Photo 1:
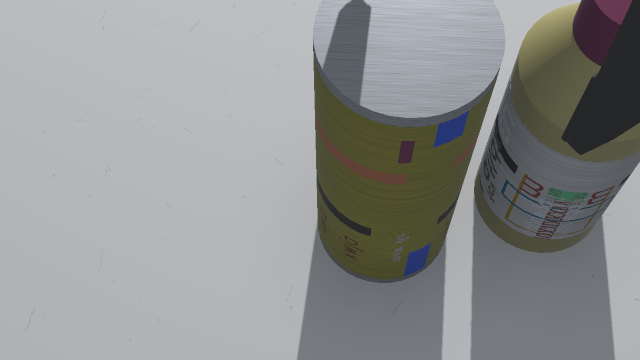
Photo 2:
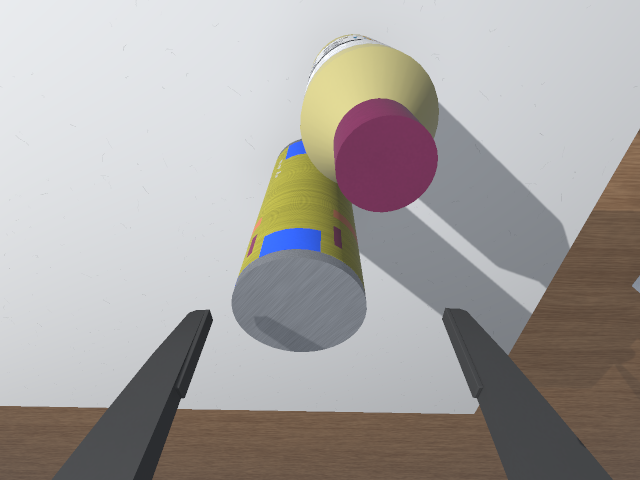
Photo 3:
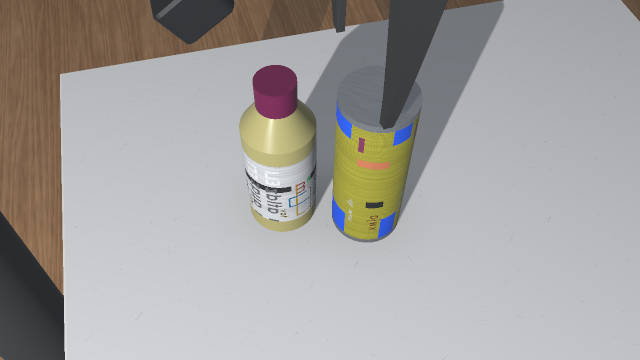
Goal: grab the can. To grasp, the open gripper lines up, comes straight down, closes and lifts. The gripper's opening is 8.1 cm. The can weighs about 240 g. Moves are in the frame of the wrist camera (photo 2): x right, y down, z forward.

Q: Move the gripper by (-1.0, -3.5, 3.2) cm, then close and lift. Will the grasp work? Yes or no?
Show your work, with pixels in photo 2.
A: Open fingertips: (214, 219) and (394, 217)
Their height above the table: 9.8 cm
Way in: clear.
The fingers overlap it by 3.6 cm from their tips.
They meet a corner or a slope.
That's too steep for friction to hold.
Answer: No
